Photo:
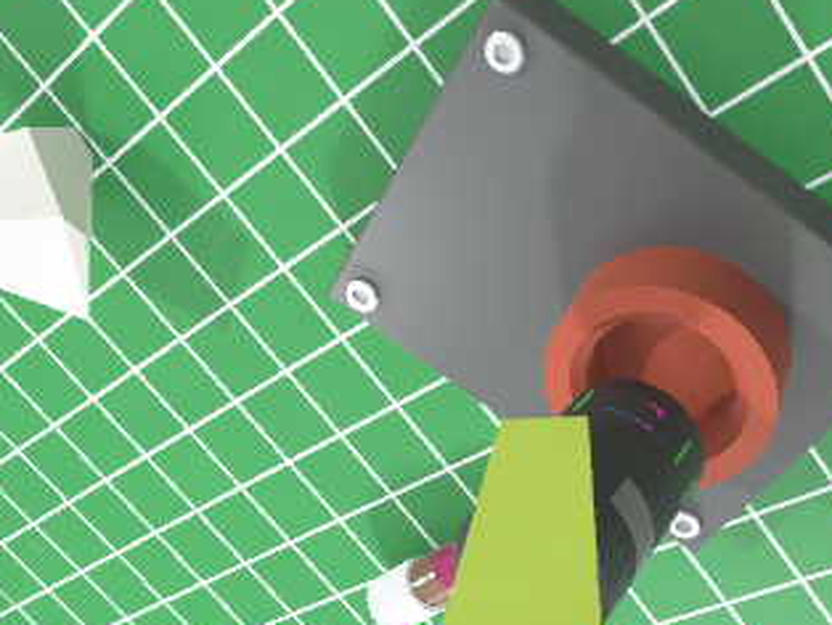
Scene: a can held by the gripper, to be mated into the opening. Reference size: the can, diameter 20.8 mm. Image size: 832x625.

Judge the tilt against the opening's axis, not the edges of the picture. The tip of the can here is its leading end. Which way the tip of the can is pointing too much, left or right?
It points too much to the right.

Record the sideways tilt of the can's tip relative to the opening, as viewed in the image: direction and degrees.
Right, 9°

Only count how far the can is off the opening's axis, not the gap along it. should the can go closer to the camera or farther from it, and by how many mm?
closer to the camera, 2.6 mm
